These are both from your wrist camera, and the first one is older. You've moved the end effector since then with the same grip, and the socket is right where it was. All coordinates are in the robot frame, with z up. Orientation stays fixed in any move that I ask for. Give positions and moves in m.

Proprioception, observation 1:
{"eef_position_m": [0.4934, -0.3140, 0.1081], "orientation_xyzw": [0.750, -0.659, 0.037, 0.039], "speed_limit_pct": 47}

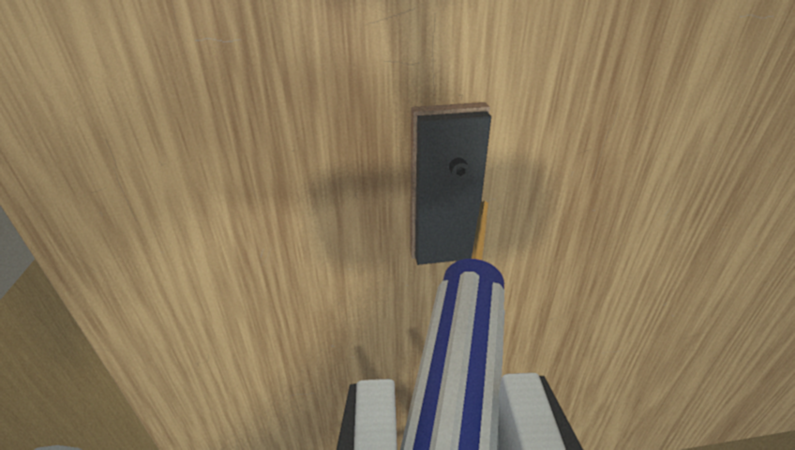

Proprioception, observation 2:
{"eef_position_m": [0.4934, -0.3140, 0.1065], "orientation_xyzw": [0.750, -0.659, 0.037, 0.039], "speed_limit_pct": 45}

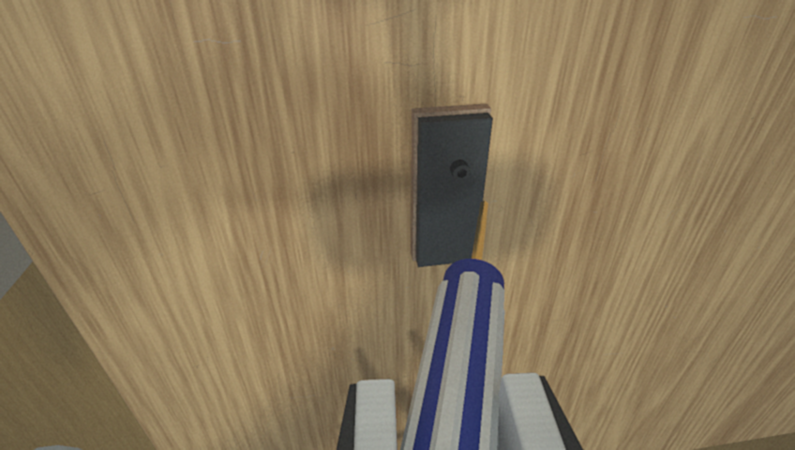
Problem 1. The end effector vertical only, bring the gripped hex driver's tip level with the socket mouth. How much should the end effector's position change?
[0.0000, 0.0000, -0.0093]
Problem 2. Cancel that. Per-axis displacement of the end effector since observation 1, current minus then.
[0.0000, 0.0000, -0.0016]
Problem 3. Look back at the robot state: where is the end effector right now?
[0.4934, -0.3140, 0.1065]
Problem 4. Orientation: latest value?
[0.750, -0.659, 0.037, 0.039]
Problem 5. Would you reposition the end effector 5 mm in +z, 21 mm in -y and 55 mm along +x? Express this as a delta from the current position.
[0.0550, -0.0210, 0.0050]
